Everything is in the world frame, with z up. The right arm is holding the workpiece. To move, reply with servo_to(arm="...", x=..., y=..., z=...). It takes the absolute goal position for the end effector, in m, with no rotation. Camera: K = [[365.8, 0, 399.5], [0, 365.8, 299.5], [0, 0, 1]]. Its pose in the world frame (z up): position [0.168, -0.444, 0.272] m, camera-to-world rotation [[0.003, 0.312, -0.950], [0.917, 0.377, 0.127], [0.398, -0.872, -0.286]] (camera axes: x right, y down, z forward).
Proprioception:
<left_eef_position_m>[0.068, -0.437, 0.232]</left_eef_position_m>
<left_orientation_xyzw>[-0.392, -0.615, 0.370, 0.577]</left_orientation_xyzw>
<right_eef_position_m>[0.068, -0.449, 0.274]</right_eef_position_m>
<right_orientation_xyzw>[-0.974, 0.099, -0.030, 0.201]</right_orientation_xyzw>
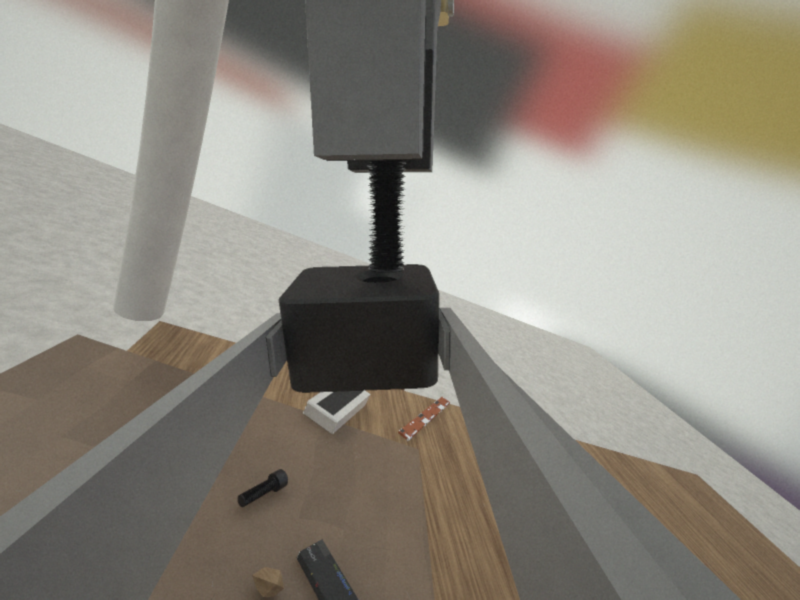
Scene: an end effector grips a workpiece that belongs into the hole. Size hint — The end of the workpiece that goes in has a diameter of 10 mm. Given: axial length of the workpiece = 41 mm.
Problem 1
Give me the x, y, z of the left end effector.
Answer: [0.068, -0.437, 0.232]
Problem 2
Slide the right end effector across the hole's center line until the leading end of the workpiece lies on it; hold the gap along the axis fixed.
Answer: servo_to(arm="right", x=0.064, y=-0.451, z=0.273)
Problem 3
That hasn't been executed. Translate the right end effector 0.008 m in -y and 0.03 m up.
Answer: servo_to(arm="right", x=0.068, y=-0.457, z=0.304)
